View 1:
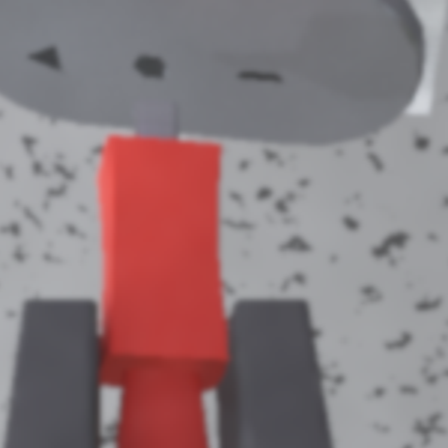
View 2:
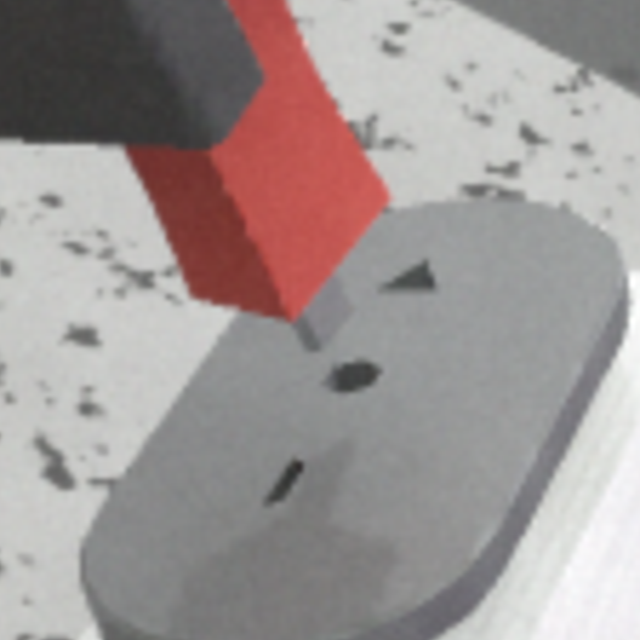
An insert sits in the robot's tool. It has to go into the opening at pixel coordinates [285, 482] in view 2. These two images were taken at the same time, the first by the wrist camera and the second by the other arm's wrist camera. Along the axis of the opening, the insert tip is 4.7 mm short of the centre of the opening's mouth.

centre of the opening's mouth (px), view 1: (259, 76)
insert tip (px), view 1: (156, 101)
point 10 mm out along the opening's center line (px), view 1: (241, 157)
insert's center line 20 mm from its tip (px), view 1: (160, 282)
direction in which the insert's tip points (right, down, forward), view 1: [0.00, -0.91, 0.42]
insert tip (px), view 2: (333, 329)
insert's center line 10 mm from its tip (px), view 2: (272, 211)
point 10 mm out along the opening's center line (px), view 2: (246, 341)
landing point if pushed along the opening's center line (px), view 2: (349, 392)
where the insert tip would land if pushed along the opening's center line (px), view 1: (166, 65)
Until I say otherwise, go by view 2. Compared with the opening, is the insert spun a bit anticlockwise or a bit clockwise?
clockwise
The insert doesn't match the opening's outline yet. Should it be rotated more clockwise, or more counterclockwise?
It should be rotated more counterclockwise.
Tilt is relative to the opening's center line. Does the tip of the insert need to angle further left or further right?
Further left
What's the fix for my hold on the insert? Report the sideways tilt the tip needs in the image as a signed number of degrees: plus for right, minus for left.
-10°
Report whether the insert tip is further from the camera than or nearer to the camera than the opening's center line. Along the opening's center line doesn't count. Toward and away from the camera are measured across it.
further
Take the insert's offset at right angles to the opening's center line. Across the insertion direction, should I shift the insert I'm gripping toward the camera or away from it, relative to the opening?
I should shift it toward the camera.
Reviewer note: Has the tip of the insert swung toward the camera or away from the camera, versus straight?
The tip has swung 9° away from the camera.
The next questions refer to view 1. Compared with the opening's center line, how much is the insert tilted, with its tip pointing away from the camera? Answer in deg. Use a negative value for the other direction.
-1
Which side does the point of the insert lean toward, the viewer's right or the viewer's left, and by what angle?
The viewer's left, 13°
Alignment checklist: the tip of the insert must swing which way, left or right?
right
